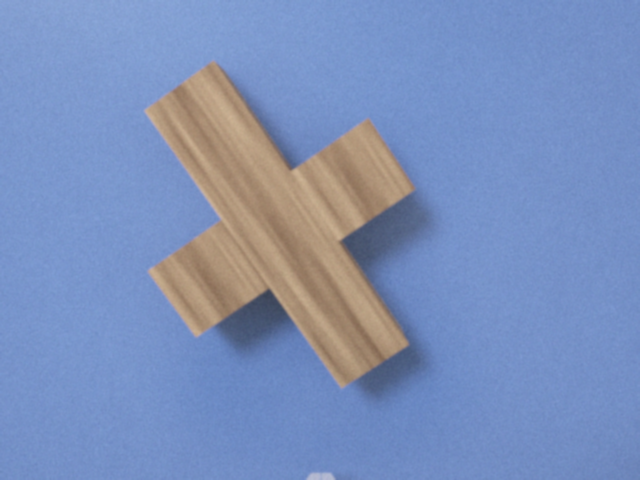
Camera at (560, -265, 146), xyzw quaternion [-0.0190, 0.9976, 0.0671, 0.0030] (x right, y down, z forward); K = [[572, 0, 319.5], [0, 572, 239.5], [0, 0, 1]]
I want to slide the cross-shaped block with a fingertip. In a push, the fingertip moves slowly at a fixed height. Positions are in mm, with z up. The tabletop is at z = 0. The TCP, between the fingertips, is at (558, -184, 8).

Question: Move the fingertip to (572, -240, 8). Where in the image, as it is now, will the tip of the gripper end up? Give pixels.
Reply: (270, 260)

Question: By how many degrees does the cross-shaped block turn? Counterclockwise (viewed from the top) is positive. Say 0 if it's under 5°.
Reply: 0

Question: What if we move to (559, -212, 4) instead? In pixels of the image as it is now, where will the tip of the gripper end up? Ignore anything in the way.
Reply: (318, 366)
